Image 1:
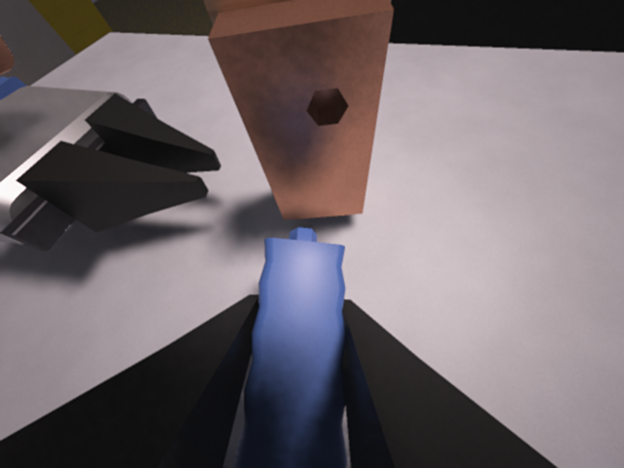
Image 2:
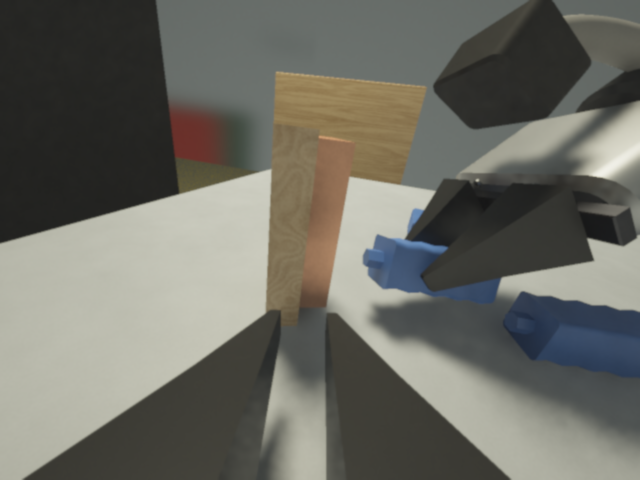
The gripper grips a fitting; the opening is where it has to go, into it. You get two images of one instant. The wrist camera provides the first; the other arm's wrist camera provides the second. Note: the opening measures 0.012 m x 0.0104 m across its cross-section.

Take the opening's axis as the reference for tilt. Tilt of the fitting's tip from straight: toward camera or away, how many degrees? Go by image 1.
Toward, 6°
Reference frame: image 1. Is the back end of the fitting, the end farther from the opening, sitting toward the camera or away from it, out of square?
Away from it
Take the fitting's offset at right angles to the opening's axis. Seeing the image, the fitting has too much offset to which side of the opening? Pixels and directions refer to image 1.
The left
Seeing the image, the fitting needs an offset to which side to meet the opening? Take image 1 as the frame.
The right
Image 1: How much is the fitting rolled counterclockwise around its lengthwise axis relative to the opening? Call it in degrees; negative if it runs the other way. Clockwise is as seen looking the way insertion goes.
-15
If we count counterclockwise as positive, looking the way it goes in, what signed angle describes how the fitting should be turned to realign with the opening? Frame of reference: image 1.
15°
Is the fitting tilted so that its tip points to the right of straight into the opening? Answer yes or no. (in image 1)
yes
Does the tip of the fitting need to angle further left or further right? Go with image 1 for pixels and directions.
Further left
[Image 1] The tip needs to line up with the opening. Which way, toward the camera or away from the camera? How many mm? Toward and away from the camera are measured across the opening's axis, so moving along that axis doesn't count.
35 mm toward
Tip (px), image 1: (303, 232)
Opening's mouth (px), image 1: (327, 108)
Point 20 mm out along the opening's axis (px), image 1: (332, 159)
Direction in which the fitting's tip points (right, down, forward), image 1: [0.05, -0.92, 0.38]
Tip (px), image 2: (365, 257)
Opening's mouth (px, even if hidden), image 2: (333, 181)
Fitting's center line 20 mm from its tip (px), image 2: (401, 263)
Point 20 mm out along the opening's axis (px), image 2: (371, 185)
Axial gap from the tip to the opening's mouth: 20 mm
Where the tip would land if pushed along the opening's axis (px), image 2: (327, 255)
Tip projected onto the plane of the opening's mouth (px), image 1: (303, 190)
